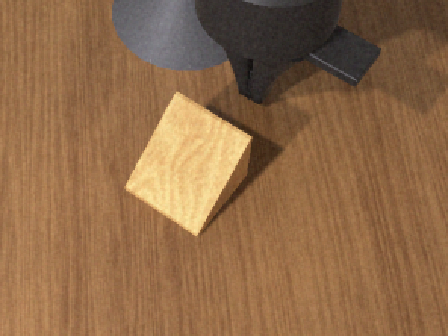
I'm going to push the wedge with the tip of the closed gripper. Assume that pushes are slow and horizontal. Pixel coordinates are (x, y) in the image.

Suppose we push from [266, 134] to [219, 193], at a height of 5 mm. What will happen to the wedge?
It slides, and turns clockwise by about 45° (seen from above).
